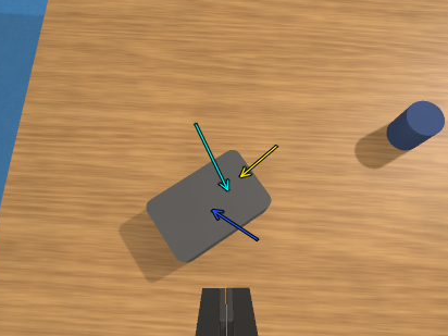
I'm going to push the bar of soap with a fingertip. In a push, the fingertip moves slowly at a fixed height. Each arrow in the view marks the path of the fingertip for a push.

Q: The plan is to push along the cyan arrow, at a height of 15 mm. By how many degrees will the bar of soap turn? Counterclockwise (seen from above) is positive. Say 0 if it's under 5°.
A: -32
